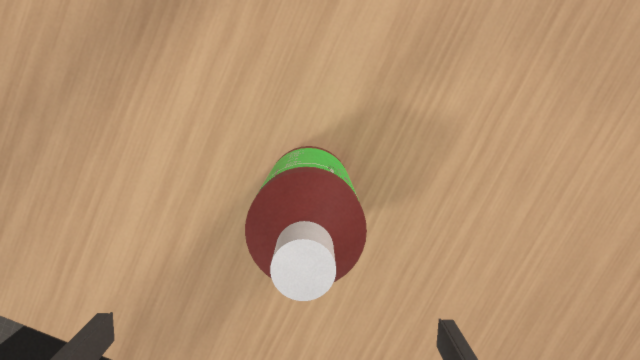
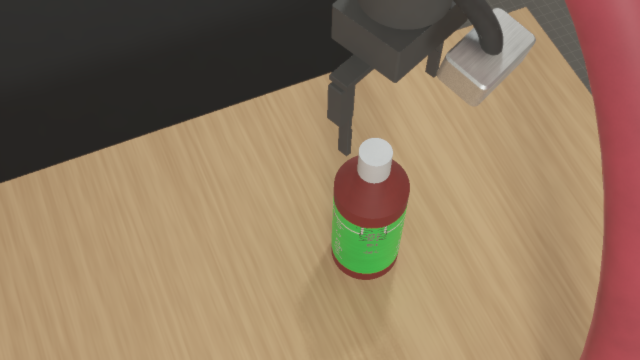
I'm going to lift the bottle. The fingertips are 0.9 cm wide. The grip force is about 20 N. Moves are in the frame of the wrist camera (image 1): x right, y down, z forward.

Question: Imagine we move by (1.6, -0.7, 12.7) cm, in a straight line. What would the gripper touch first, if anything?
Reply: Nothing
